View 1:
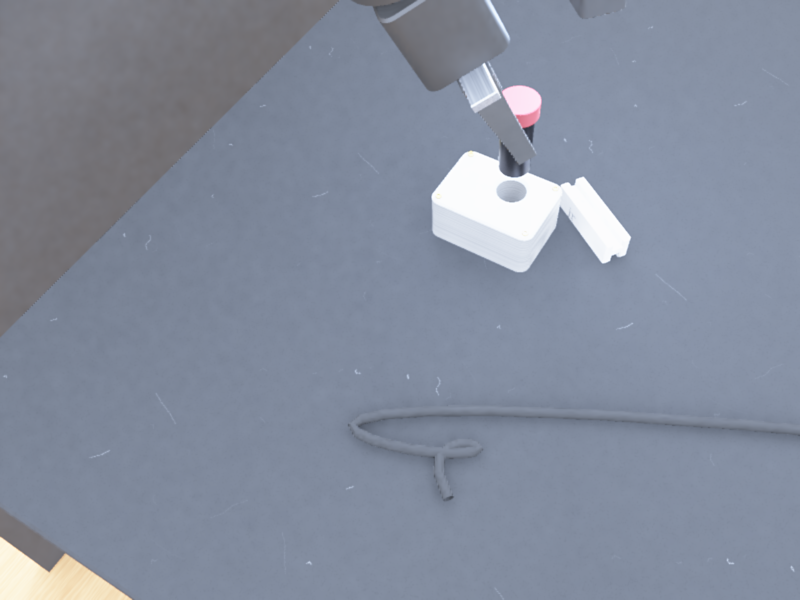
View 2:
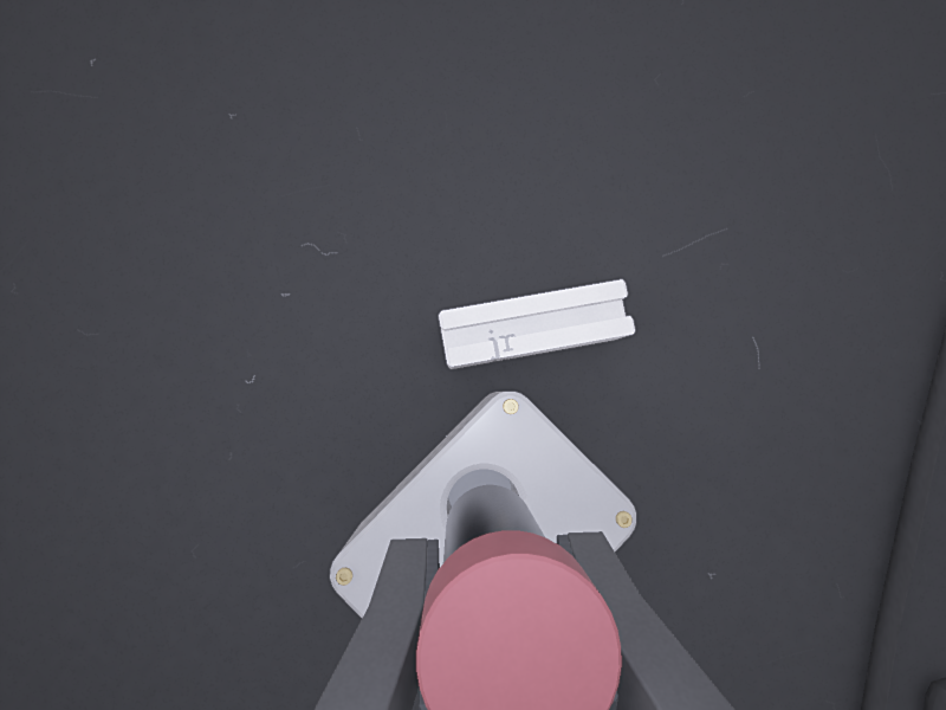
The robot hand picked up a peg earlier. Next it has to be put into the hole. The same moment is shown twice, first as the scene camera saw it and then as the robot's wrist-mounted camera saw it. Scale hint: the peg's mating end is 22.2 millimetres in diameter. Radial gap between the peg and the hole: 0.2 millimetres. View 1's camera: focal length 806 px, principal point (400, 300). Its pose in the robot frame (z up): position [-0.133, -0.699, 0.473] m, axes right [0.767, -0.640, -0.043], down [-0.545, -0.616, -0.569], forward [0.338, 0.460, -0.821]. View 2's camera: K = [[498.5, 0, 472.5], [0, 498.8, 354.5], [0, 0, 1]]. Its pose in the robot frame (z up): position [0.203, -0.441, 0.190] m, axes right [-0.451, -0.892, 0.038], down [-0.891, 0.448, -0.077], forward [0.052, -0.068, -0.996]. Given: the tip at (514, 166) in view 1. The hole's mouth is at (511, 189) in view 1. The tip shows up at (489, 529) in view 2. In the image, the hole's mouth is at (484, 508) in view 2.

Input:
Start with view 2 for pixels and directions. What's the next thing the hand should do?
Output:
It's lined up and straight, so slide it straight in.
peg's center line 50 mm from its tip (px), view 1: (518, 111)
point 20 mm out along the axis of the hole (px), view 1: (513, 169)
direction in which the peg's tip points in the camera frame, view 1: [0.06, 0.57, 0.82]
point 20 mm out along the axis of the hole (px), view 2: (488, 526)
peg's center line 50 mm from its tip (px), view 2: (511, 624)
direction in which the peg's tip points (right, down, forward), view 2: [-0.03, 0.06, 1.00]
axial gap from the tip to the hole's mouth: 23.4 mm
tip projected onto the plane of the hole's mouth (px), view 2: (484, 508)
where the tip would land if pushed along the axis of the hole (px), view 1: (511, 189)
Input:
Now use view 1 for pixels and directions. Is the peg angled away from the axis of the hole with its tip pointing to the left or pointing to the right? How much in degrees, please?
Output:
right, 1.0 degrees
